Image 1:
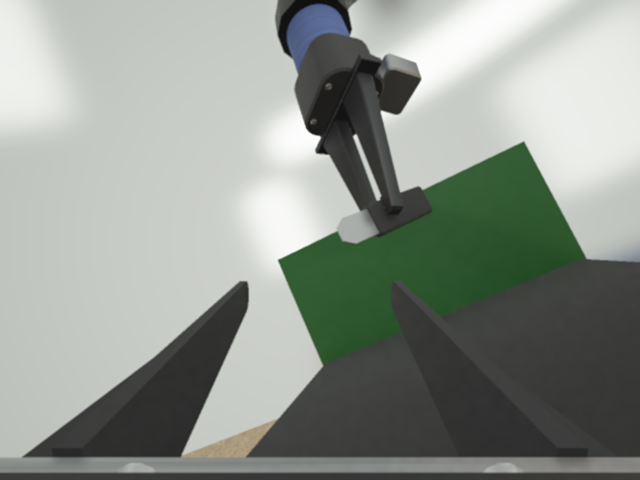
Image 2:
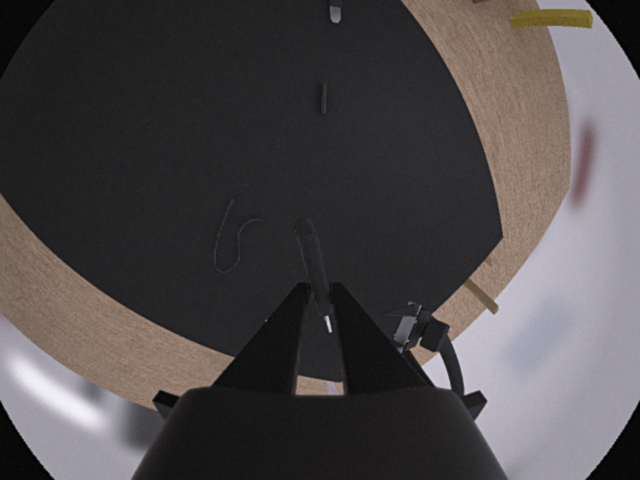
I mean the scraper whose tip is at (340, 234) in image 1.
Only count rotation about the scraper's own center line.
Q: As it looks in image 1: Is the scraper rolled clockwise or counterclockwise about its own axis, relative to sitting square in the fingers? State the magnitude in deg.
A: clockwise, 16°

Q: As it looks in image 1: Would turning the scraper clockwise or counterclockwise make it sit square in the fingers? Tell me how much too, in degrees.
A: counterclockwise, 16°

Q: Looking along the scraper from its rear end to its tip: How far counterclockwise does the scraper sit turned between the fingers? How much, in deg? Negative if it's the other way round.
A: 16
